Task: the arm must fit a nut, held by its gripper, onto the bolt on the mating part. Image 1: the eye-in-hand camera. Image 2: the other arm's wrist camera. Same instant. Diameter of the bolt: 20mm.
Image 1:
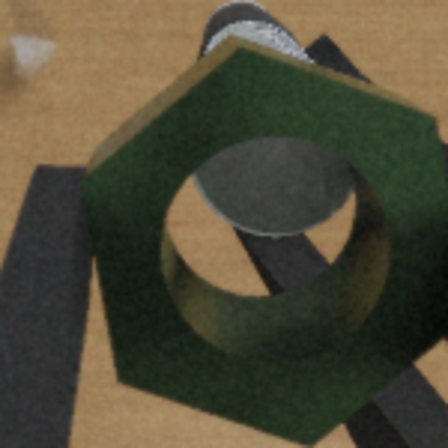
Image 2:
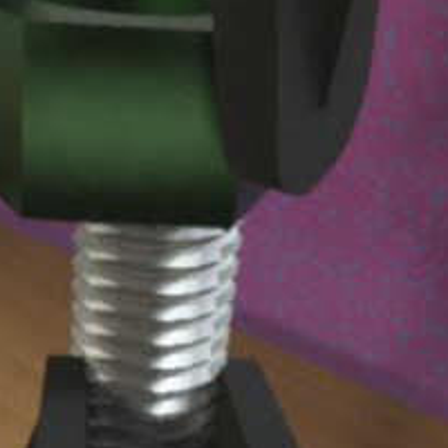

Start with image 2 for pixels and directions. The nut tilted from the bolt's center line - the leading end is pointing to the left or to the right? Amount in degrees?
left, 2 degrees

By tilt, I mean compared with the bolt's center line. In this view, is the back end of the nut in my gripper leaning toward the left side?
No

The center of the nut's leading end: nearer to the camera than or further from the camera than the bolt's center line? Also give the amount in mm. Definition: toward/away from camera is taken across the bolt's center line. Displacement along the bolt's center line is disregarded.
nearer, 3.5 mm

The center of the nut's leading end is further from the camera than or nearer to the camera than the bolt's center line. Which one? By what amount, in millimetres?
nearer, 3.5 mm

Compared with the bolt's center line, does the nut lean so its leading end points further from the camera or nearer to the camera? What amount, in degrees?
further, 1 degree

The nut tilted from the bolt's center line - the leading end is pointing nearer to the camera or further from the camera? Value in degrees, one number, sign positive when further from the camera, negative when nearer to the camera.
1
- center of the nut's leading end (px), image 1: (260, 202)
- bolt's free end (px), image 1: (276, 150)
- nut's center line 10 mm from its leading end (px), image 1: (268, 228)
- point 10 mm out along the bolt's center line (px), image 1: (282, 170)
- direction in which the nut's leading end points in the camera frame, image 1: [-0.03, -0.06, 1.00]
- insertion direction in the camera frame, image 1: [0.01, -0.06, 1.00]
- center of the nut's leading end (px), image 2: (119, 163)
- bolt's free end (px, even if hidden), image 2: (161, 163)
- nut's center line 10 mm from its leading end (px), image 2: (126, 71)
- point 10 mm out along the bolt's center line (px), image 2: (167, 74)
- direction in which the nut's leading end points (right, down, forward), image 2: [-0.06, 0.89, 0.45]
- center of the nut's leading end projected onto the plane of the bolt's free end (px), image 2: (119, 171)
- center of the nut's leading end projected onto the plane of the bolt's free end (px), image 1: (259, 200)

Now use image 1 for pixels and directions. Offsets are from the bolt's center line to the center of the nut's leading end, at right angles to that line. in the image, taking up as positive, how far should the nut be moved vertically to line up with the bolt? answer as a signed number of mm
+5.5 mm

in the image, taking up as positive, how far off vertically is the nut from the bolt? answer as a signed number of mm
-5.5 mm
